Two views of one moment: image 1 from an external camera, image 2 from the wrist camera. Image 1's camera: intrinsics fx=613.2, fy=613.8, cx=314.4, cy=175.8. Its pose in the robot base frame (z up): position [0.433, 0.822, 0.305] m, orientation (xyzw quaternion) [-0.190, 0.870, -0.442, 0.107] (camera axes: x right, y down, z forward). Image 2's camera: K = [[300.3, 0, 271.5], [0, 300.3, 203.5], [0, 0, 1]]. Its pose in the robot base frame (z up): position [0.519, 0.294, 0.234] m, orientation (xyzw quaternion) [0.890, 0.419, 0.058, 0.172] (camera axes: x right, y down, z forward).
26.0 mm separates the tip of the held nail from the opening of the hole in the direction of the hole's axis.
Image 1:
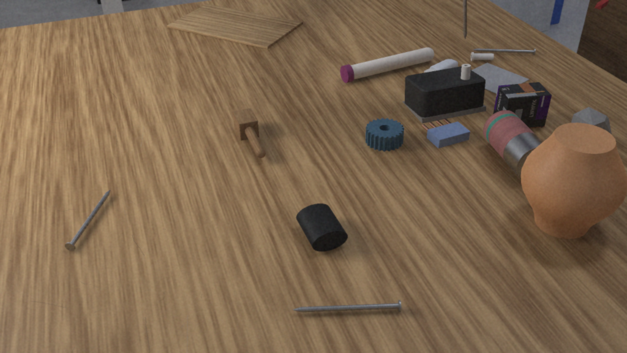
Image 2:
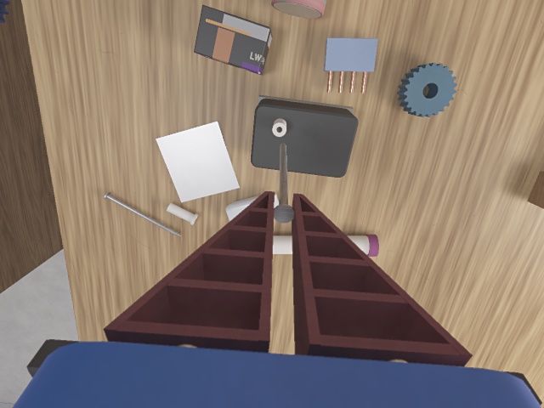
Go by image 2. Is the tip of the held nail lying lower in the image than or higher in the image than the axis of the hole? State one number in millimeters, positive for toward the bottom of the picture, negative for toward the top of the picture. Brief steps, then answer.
Tip at (283, 142), hole at (279, 129)
Gap along the axis ≈ 26.0 mm
Pushed straight in, it lands at (283, 131)
Its miss has a component of 1.6 px toward the bottom of the picture
Scale that way ≈ 1.62 px/mm
Offset = 1.6 / 1.62 = 1.0 mm
So: 1.0
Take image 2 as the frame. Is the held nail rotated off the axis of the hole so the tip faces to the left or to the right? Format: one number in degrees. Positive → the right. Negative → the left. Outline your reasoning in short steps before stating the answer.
Tip at (283, 142)
50 mm back along its center line: (283, 187)
If it were straight, that would be at (280, 176)
The difference has a component of 3.1 px to the right
At about 2.5 px/mm, that's 3.1 / 2.5 = 1.2 mm
Its rear end leans asin(1.2 / 50) = 1° that way, so its tip points to the left
So: -1
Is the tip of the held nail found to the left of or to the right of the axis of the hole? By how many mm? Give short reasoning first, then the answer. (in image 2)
Tip at (283, 142), hole at (279, 129)
Gap along the axis ≈ 26.0 mm
Pushed straight in, it lands at (283, 131)
Its miss has a component of 4.6 px to the right
Scale that way ≈ 1.61 px/mm
Offset = 4.6 / 1.61 = 2.9 mm
So: right, 2.9 mm
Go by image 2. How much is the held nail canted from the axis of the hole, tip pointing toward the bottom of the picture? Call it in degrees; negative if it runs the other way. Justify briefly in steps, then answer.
Tip at (283, 142)
50 mm back along its center line: (283, 187)
If it were straight, that would be at (280, 176)
The difference has a component of 11.0 px toward the bottom of the picture
At about 2.32 px/mm, that's 11.0 / 2.32 = 4.7 mm
Its rear end leans asin(4.7 / 50) = 5° that way, so its tip points toward the top of the picture
So: -5
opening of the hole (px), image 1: (466, 65)
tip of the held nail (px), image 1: (465, 39)
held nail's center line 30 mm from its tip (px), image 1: (464, 6)
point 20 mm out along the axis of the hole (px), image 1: (467, 45)
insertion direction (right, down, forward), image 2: [0.05, -0.45, 0.89]
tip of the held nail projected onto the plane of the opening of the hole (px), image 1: (463, 65)
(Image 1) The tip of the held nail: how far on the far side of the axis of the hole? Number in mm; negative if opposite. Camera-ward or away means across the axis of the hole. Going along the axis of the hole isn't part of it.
-0.9
